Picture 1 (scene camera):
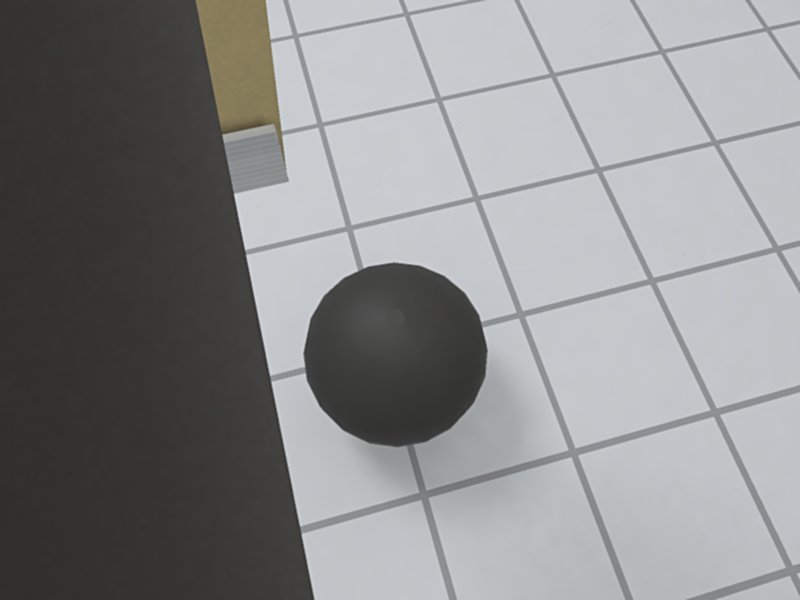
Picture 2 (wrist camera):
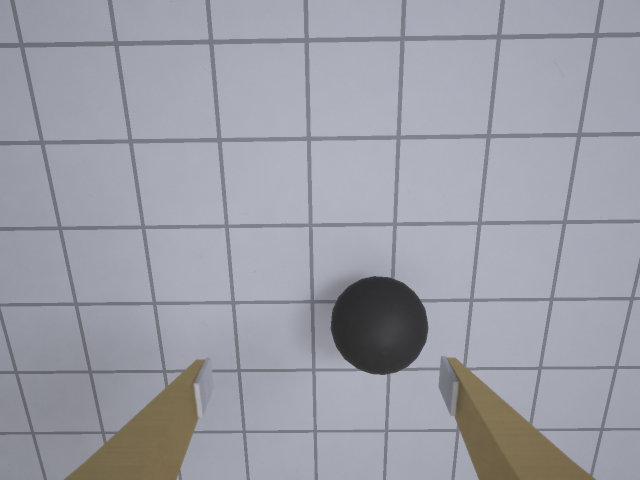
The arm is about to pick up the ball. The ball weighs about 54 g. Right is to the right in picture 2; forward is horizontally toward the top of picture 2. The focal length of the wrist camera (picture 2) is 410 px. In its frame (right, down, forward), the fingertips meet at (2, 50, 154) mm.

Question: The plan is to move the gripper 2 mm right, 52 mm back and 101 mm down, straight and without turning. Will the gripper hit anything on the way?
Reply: Yes

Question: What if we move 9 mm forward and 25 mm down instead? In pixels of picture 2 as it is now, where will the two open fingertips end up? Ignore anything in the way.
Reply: (226, 318) and (425, 316)

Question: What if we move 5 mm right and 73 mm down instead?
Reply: (256, 292) and (412, 290)

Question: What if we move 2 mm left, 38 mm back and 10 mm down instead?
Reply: (221, 436) and (421, 435)

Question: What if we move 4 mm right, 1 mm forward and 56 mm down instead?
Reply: (249, 304) and (418, 302)

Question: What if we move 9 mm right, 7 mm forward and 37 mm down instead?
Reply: (252, 310) and (439, 308)

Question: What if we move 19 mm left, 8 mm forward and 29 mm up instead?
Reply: (122, 407) and (403, 405)

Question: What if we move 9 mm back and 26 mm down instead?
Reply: (229, 354) and (421, 352)

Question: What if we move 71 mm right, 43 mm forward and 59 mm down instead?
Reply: (384, 222) and (562, 221)
